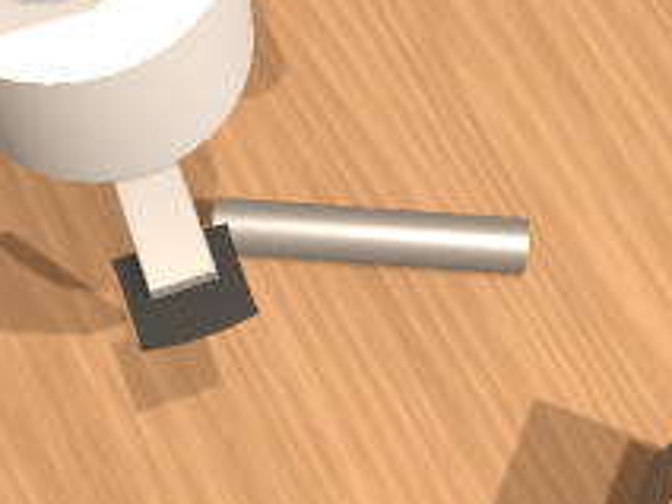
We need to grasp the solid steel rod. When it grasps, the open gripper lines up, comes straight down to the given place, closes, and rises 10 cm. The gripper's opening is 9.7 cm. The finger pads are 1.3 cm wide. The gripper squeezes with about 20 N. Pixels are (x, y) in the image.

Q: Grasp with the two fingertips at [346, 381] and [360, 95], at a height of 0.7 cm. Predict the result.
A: It's held firmly, and lifts cleanly.
